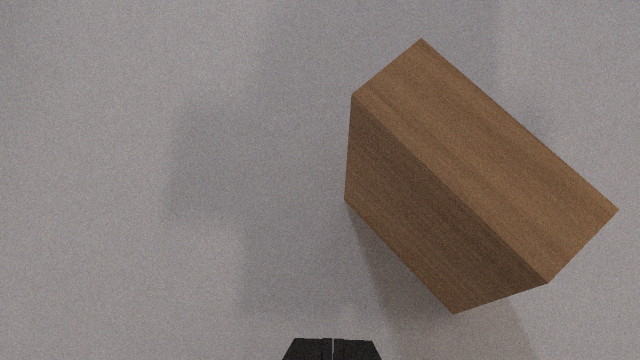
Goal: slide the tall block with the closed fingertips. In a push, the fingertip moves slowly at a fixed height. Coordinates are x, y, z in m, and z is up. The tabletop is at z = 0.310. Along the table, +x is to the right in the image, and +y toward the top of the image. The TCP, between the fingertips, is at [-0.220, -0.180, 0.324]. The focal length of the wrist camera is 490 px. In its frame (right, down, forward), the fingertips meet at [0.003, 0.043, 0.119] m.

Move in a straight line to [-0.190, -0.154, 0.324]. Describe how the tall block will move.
It slides, and turns counterclockwise by about 35° (seen from above).
